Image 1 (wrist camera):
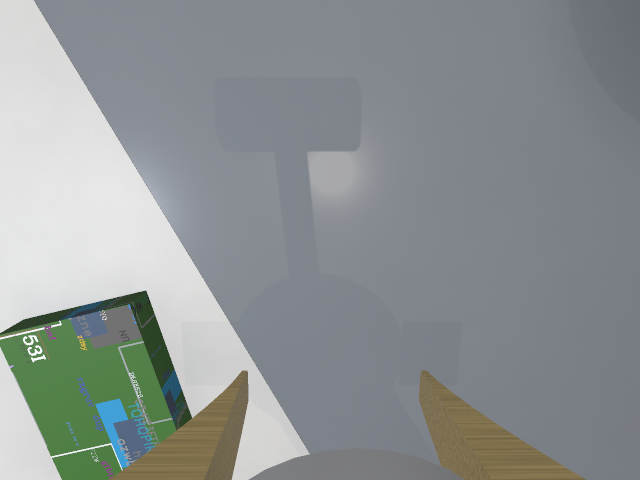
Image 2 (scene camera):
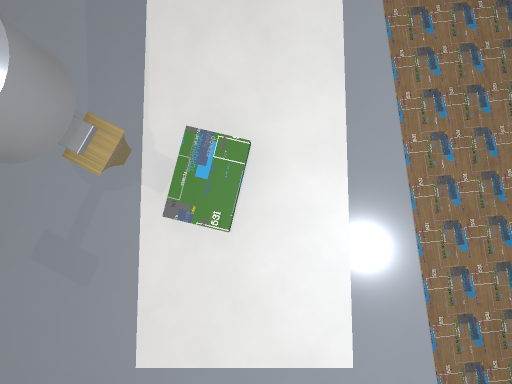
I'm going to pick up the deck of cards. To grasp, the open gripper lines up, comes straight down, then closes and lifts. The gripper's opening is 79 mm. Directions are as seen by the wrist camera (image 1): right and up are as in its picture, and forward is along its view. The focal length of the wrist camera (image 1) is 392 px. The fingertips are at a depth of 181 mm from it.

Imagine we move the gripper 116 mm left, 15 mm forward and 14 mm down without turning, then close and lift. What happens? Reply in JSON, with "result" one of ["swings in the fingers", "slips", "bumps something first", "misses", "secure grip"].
{"result": "secure grip"}

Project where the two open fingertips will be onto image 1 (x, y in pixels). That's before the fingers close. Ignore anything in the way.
[20, 401] and [180, 401]
